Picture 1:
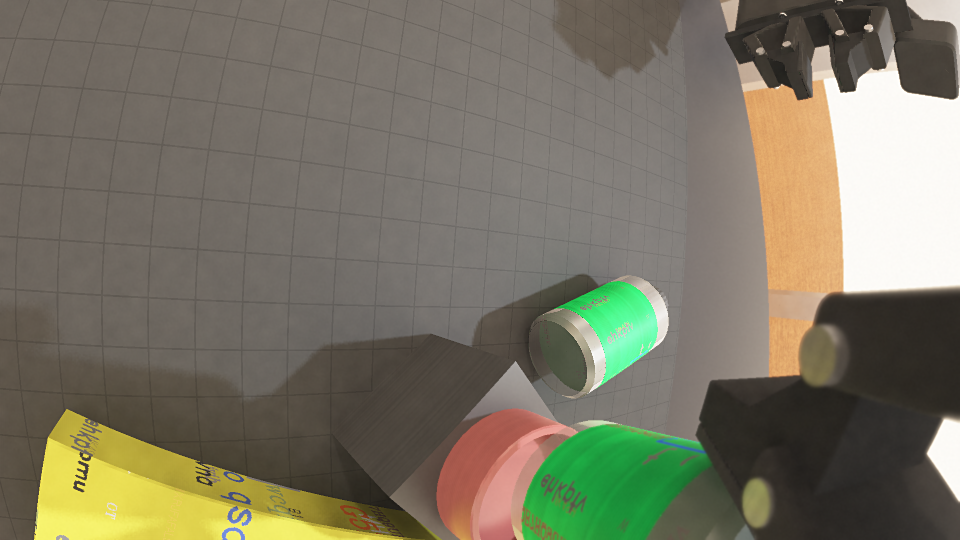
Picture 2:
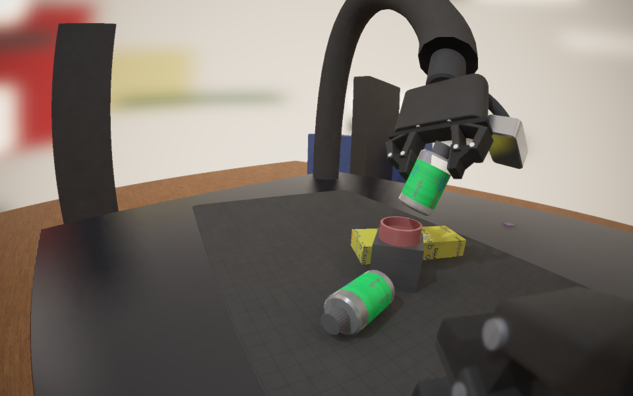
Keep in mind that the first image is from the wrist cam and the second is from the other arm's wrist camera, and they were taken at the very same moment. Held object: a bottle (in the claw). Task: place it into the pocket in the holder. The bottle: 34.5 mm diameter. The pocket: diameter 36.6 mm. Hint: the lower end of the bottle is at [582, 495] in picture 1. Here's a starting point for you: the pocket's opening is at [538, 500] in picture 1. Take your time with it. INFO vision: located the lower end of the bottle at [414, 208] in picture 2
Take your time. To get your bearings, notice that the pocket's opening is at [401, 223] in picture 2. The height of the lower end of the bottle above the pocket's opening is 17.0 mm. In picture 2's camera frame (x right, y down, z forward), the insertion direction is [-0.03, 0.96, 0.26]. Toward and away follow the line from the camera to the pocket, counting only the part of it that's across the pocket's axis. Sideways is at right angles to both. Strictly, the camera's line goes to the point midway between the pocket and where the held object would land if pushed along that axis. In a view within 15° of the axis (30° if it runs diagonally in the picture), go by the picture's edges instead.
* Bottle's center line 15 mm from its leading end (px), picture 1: [620, 517]
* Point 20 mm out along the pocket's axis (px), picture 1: [597, 533]
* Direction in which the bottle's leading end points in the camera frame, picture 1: [-0.29, 0.15, 0.95]
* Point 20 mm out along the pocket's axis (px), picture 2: [404, 202]
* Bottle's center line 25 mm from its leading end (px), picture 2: [426, 183]
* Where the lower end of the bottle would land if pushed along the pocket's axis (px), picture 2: [411, 225]
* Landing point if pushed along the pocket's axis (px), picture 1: [530, 468]

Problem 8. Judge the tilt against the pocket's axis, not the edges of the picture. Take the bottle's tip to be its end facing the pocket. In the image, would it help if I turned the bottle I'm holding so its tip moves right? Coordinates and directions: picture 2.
Yes

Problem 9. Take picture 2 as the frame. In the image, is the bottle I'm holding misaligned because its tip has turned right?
No

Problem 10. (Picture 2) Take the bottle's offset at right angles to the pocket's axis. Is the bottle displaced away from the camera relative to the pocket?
No

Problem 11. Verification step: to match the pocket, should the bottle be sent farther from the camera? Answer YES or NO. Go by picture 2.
YES
